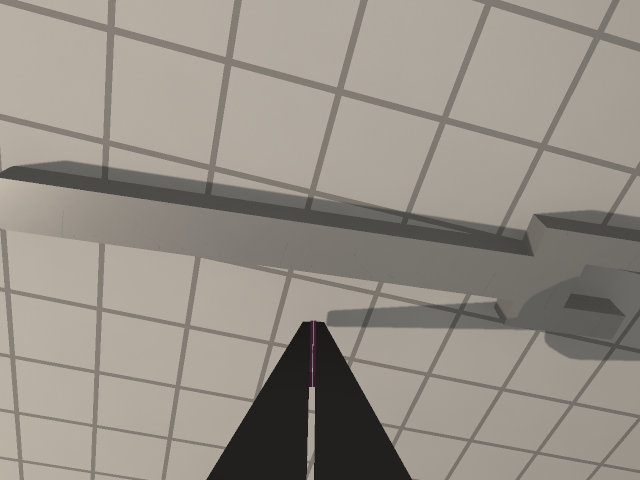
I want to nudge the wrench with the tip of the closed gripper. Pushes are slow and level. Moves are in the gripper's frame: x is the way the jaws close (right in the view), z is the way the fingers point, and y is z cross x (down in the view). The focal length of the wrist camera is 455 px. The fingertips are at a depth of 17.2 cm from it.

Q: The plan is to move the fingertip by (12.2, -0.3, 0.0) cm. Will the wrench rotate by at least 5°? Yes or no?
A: No
